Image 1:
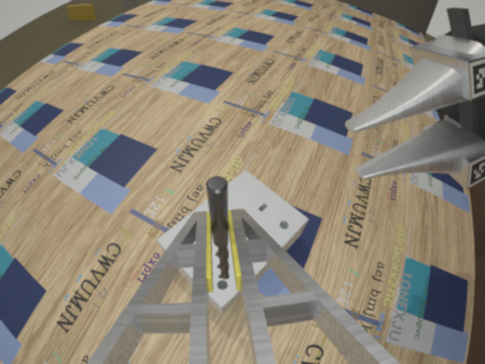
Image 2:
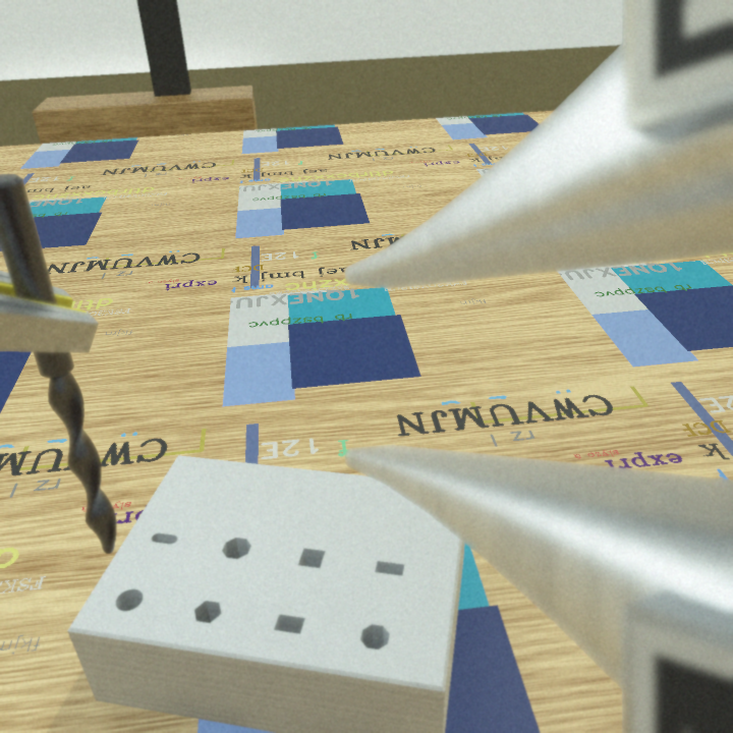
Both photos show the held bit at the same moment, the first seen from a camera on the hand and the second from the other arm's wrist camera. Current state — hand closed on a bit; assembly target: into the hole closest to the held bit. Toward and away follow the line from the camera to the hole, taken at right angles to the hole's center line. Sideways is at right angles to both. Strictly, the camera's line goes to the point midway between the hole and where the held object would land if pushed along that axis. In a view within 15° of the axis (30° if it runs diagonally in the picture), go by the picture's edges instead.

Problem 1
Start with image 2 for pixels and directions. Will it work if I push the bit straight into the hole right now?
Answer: Not yet. Move the bit 0.6 mm to the right and 1.0 mm away from the viewer. Then push it straight in.
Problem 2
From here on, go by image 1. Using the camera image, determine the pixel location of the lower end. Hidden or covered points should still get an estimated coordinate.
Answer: (223, 276)
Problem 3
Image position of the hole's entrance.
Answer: (222, 284)
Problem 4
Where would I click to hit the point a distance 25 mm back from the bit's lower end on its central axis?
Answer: (222, 260)
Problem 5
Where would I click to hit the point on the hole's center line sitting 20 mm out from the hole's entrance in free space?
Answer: (222, 275)
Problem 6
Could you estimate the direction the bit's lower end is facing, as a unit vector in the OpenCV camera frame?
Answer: [-0.03, 0.60, 0.80]
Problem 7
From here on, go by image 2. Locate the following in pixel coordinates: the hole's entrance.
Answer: (129, 599)
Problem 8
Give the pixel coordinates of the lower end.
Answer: (108, 544)
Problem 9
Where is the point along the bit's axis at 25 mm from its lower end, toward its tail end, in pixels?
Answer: (82, 456)
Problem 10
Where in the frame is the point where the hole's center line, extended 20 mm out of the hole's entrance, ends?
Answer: (110, 541)
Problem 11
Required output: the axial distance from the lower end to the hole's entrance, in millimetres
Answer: 20.3
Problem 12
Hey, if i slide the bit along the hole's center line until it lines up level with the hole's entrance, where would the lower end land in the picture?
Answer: (127, 604)
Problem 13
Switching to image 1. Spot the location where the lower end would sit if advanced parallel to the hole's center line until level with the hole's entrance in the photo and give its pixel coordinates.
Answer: (223, 286)
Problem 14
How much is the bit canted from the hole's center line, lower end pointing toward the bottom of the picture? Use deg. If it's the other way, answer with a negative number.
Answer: 1
